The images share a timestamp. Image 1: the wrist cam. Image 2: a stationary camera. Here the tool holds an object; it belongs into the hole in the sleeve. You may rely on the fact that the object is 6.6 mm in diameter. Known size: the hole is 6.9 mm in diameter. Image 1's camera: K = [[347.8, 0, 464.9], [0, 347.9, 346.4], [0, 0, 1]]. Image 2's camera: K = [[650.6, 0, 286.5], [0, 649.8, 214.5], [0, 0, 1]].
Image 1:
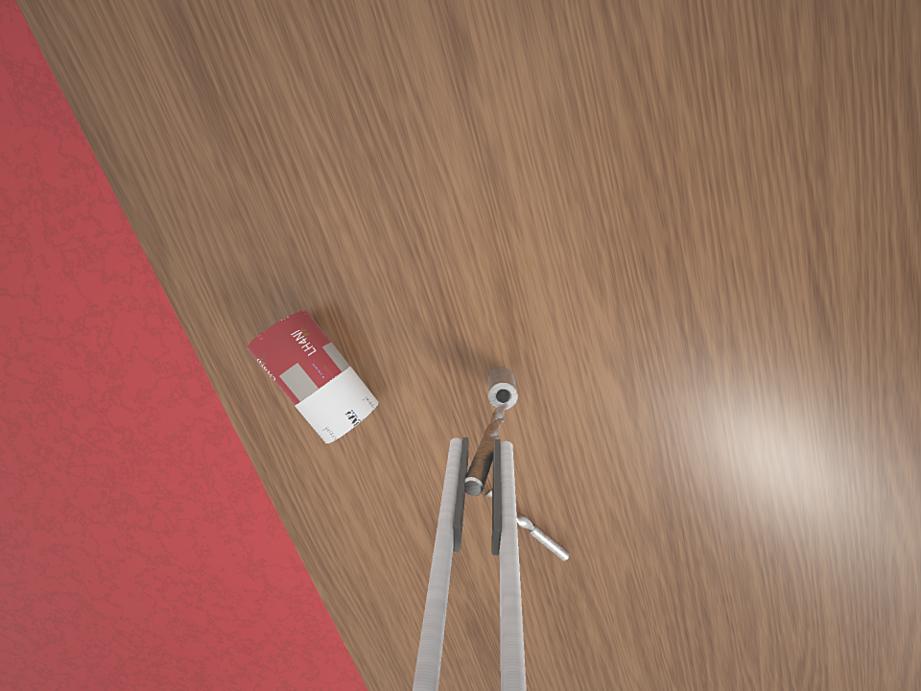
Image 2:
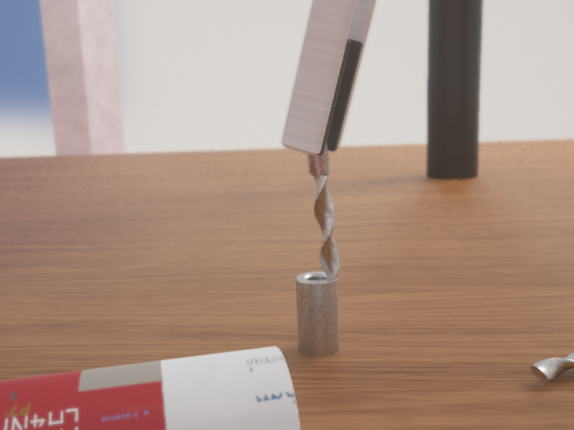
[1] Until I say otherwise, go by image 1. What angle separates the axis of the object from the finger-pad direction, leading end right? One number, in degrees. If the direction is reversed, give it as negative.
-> 10.2
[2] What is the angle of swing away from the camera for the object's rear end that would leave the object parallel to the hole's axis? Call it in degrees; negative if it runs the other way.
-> 2.4
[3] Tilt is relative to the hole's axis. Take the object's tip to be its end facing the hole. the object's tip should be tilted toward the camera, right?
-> yes
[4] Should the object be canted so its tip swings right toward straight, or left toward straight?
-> Left
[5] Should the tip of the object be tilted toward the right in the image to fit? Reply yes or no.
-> no
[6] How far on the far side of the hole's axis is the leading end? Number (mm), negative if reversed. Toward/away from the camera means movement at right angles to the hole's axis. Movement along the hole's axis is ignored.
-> 5
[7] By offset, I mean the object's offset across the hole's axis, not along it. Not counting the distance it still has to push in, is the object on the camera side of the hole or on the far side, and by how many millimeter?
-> On the far side, 5 mm.
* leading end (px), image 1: [502, 407]
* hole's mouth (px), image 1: [503, 396]
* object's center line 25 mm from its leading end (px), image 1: [493, 430]
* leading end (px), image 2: [331, 276]
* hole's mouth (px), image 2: [316, 276]
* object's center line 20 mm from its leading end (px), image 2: [325, 219]
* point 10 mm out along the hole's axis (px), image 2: [315, 247]
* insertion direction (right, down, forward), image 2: [0.04, 0.98, 0.19]
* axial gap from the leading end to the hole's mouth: 1 mm
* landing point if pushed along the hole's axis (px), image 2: [331, 278]
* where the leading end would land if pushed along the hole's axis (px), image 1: [502, 407]
